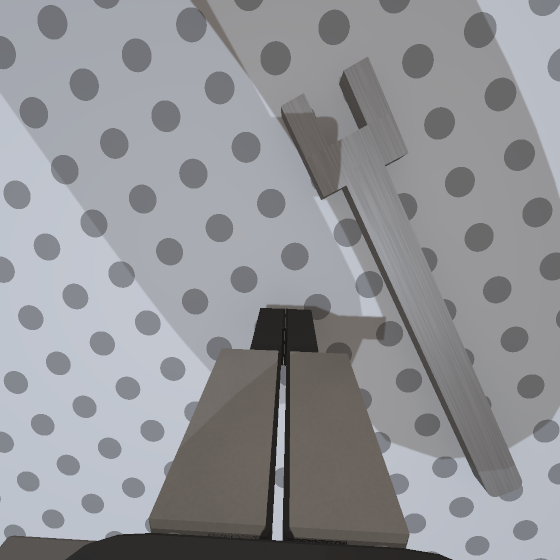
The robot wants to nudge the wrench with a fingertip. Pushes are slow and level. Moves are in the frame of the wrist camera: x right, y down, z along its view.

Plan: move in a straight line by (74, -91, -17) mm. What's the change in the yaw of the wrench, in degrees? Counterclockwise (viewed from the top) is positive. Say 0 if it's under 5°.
-25
